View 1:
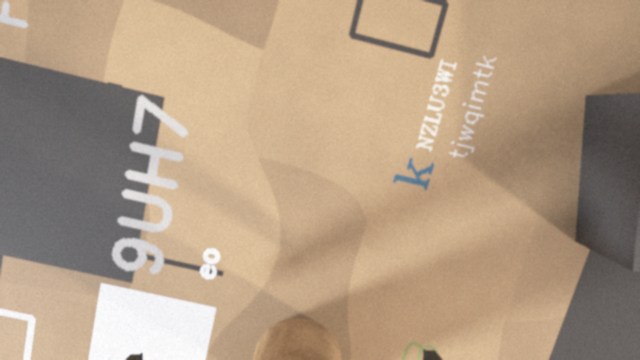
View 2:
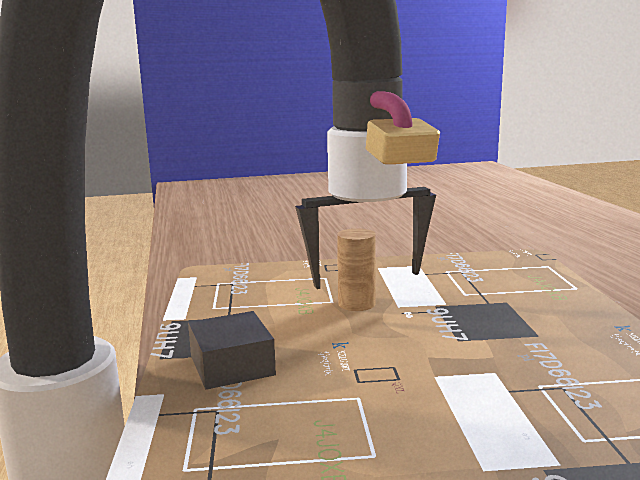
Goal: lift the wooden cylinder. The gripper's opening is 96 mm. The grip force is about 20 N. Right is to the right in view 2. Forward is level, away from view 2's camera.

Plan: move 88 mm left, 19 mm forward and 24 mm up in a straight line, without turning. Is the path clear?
No
